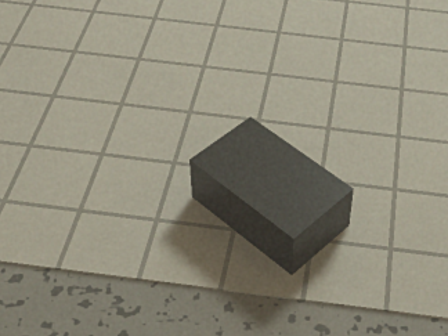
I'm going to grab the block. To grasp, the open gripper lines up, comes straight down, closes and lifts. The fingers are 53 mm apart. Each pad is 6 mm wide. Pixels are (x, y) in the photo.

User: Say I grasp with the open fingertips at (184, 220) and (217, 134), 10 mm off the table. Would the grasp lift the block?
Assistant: No.
